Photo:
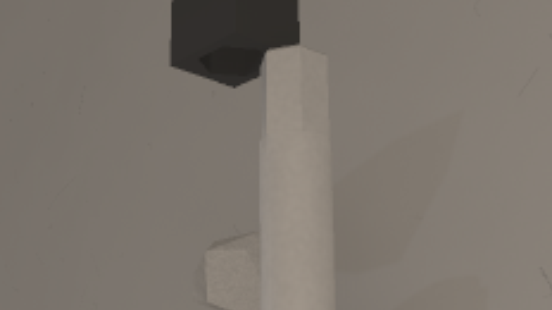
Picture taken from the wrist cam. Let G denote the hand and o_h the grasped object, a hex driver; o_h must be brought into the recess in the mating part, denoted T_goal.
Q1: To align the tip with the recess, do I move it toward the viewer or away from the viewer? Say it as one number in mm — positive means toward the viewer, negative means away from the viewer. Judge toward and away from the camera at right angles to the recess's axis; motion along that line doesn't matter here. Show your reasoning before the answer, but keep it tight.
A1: Tip at (293, 57), recess at (234, 61)
Gap along the axis ≈ 0.1 mm
Pushed straight in, it lands at (293, 56)
Its miss has a component of 5.0 px toward the viewer
Scale that way ≈ 4.06 px/mm
Offset = 5.0 / 4.06 = 1.2 mm
=> -1.2
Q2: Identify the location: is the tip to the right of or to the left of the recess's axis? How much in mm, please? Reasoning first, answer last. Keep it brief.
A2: Tip at (293, 57), recess at (234, 61)
Gap along the axis ≈ 0.1 mm
Pushed straight in, it lands at (293, 56)
Its miss has a component of 58.6 px to the right
Scale that way ≈ 9.46 px/mm
Offset = 58.6 / 9.46 = 6.2 mm
=> right, 6.2 mm
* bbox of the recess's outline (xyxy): [199, 46, 269, 75]
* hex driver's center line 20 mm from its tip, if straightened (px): (297, 237)
